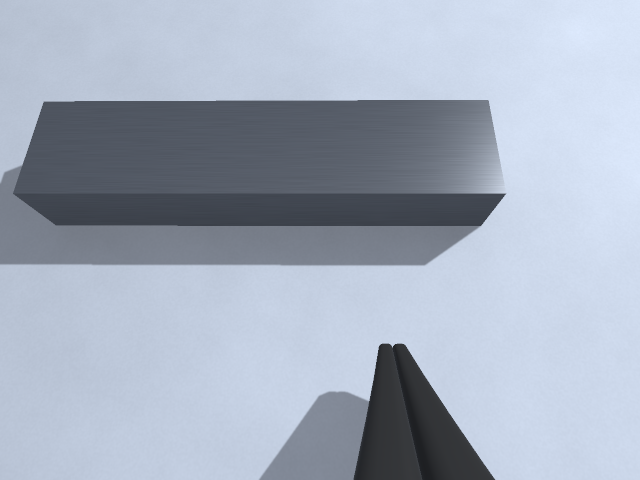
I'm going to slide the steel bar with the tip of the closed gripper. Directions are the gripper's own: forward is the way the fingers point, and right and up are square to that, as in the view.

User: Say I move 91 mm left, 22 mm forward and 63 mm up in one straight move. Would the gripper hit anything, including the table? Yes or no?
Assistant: No
